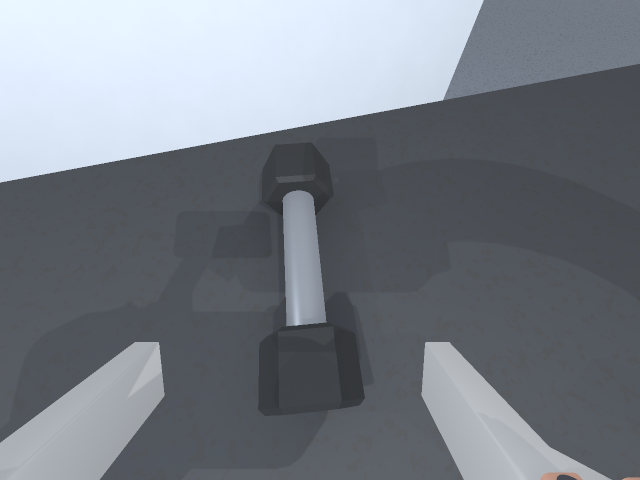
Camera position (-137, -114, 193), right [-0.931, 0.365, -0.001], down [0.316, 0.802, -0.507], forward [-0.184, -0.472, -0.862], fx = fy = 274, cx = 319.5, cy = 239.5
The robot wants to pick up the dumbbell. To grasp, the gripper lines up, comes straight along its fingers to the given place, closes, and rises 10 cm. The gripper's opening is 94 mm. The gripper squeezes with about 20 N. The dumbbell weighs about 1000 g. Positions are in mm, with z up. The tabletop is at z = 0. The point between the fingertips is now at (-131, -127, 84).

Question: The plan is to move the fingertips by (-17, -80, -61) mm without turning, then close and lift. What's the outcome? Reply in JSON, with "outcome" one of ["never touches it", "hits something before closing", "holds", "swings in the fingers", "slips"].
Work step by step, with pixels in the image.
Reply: Open fingertips: (219, 251) and (353, 251)
Their height above the table: 23 mm
Way in: clear.
The fingers overlap it by 25 mm from their tips.
Width at the pads: 24 mm
Once gripped, the pads press on it head-on.
Weight: about 1000 g
Center of mass: (302, 258)
The pads can hold that.
Answer: {"outcome": "holds"}

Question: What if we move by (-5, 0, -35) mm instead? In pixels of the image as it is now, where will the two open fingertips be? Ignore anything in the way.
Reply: (210, 372) and (409, 372)

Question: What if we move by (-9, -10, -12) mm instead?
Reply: (195, 340) and (419, 340)

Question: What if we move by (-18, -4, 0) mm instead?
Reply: (211, 339) and (459, 339)

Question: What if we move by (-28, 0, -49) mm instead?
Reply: (261, 357) and (439, 357)

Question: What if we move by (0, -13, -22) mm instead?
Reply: (183, 344) and (391, 344)

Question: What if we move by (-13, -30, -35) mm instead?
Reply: (214, 307) and (391, 307)

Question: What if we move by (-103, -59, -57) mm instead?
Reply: (344, 233) and (476, 233)
